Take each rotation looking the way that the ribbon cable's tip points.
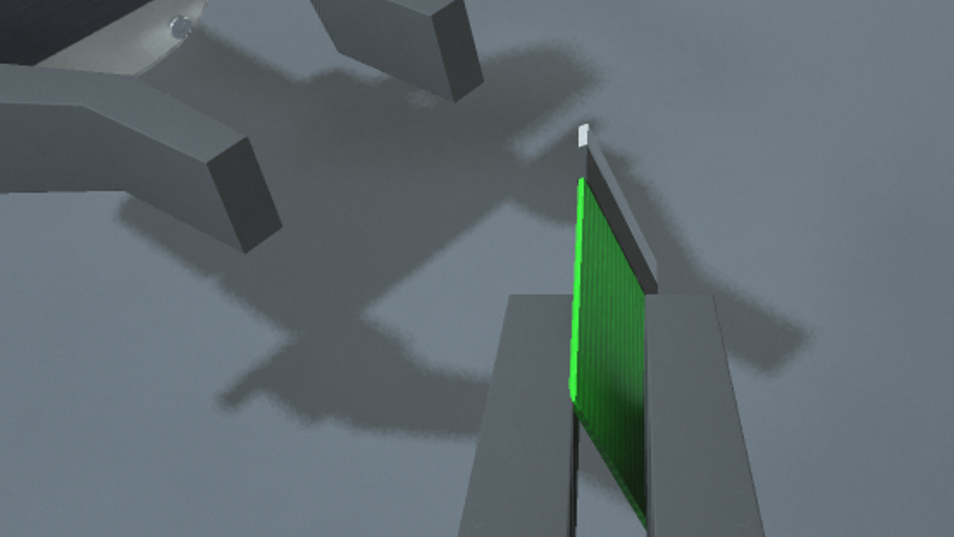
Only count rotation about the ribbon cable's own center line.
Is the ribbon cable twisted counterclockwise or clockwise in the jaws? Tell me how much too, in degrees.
counterclockwise, 22°
